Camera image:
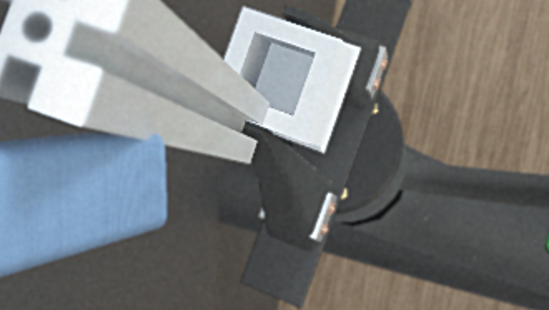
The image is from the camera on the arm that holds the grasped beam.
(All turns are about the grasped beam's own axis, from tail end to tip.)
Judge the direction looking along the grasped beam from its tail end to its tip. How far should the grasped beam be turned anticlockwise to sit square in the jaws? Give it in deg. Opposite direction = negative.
20
